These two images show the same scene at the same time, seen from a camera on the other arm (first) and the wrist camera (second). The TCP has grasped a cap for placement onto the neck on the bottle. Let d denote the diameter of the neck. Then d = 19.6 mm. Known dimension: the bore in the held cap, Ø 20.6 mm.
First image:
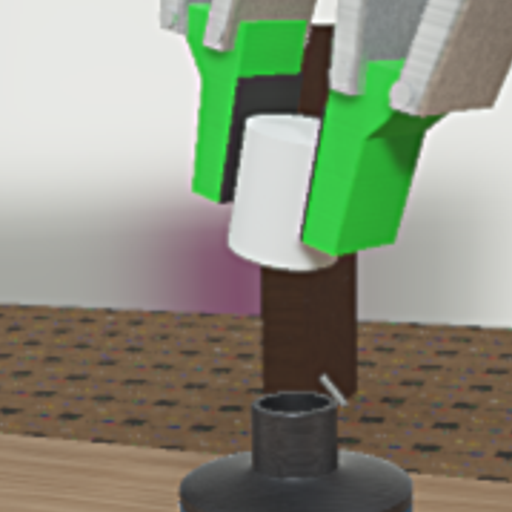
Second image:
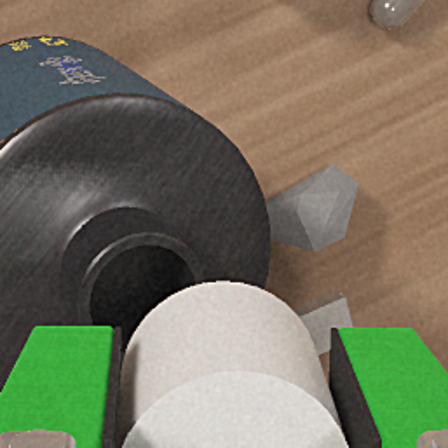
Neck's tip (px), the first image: (294, 402)
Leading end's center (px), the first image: (282, 250)
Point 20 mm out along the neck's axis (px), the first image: (292, 314)
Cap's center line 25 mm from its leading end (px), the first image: (302, 136)
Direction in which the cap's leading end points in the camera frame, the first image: [-0.12, 0.88, 0.46]
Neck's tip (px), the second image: (143, 299)
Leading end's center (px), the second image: (220, 379)
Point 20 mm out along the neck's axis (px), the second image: (179, 350)
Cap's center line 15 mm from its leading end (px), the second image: (227, 437)
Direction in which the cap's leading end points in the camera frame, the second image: [-0.09, -0.03, 1.00]
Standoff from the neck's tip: 34.3 mm
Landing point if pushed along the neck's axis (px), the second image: (151, 286)
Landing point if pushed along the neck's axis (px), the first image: (284, 403)
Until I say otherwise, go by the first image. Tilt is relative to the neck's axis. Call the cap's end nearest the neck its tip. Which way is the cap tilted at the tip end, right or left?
Left
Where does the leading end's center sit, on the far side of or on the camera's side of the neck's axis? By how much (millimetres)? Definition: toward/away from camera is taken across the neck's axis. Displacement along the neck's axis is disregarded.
Camera's side, 0.6 mm
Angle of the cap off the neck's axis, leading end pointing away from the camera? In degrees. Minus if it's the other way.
10
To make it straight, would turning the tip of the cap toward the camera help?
Yes
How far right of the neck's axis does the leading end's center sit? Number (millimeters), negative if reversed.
-2.1
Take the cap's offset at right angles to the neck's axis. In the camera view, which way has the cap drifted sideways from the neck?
To the left
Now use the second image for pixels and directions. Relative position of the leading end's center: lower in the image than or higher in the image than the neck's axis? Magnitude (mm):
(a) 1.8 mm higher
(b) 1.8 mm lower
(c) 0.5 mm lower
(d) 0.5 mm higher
a
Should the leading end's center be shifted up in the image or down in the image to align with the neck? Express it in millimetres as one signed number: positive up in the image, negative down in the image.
-1.8
